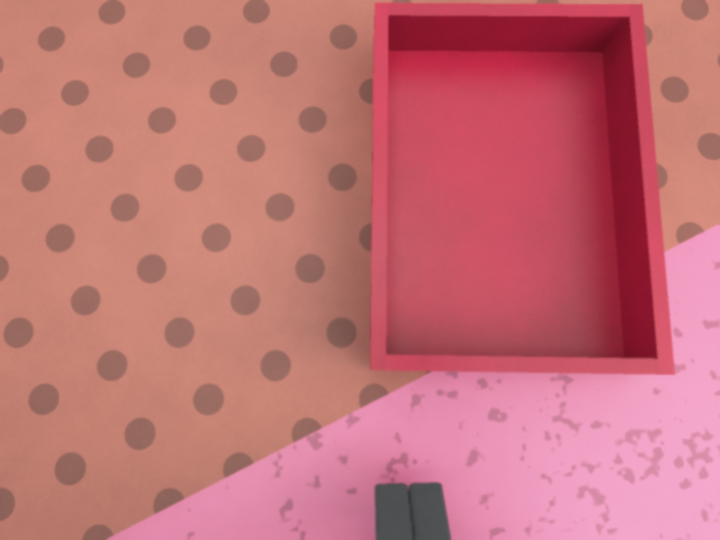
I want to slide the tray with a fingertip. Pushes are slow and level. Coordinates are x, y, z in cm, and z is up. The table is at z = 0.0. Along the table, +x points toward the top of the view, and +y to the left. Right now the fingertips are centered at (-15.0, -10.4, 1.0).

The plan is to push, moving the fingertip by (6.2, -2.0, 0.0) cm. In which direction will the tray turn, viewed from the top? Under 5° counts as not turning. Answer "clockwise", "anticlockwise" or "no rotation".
no rotation
